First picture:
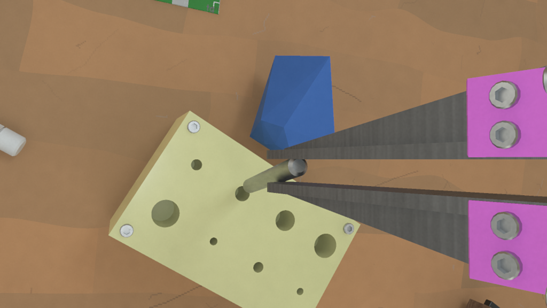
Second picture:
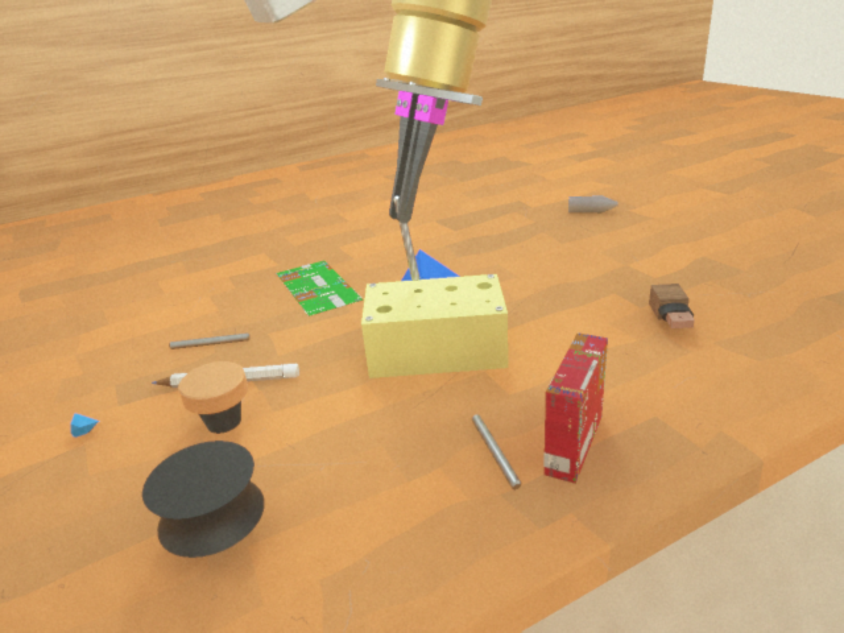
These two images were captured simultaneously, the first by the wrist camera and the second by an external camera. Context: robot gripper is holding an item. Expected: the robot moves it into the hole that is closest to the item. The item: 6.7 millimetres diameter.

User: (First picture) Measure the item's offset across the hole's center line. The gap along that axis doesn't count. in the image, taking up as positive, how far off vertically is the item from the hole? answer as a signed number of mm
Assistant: +4.3 mm

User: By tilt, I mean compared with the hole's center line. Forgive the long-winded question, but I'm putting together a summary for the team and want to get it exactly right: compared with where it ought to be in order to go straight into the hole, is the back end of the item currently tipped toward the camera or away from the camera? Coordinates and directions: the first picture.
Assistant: Toward

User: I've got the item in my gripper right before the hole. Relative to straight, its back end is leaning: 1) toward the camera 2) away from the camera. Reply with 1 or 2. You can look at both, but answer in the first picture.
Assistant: 1

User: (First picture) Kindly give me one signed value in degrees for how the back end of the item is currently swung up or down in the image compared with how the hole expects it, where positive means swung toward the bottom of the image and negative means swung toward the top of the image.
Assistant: -8°
